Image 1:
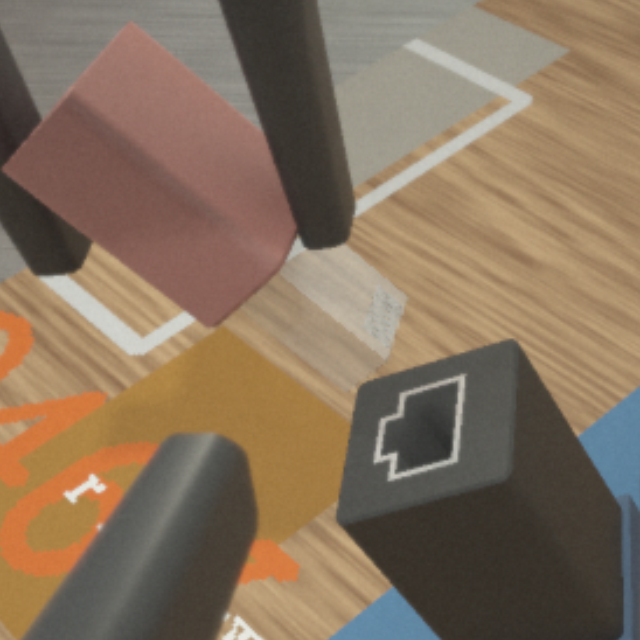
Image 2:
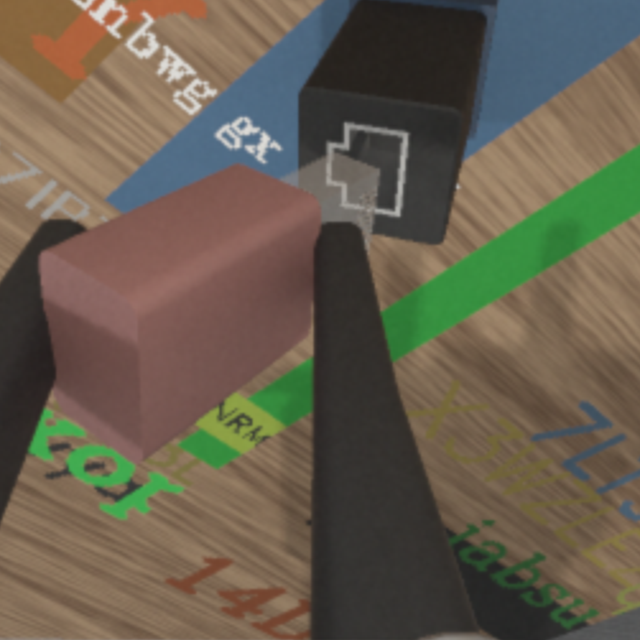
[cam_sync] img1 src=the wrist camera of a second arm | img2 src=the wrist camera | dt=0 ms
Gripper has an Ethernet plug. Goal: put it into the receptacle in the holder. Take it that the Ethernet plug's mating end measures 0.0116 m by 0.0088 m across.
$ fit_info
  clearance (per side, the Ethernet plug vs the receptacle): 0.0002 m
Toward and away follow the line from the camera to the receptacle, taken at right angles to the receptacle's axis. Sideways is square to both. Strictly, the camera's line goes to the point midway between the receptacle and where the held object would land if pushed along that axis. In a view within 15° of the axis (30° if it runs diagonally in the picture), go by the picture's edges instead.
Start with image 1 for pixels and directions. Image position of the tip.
[378, 345]
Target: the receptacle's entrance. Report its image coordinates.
[428, 426]
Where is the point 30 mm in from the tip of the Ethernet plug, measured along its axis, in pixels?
[146, 156]
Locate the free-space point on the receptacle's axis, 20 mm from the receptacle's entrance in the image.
[337, 303]
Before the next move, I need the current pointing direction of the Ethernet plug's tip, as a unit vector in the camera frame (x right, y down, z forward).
[0.67, 0.59, 0.44]
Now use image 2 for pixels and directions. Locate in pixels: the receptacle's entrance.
[373, 170]
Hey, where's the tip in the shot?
[352, 203]
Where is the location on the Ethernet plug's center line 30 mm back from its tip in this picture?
[169, 313]
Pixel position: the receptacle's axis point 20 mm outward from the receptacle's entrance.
[336, 263]
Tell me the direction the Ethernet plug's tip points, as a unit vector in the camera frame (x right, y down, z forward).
[0.60, -0.34, 0.72]
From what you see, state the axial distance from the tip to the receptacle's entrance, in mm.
11.3 mm
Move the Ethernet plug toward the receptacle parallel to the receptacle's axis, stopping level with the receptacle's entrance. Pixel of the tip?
[372, 155]
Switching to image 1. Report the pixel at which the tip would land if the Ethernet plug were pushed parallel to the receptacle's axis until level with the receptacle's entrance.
[427, 411]
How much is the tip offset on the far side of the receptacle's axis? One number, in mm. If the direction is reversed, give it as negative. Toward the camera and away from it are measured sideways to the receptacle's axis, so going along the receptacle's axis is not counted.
2.2
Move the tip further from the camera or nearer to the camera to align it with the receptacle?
nearer
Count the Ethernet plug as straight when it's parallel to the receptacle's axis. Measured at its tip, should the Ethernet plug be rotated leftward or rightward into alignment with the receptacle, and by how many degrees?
Leftward, 14°
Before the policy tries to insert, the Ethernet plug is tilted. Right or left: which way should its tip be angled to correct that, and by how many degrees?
Left, 14 degrees
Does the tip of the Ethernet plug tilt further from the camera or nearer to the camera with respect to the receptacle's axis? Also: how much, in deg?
nearer, 18°
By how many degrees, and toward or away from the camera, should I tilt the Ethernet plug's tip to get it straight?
18 degrees, away from the camera.
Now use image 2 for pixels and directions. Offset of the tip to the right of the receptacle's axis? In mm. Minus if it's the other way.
-0.9
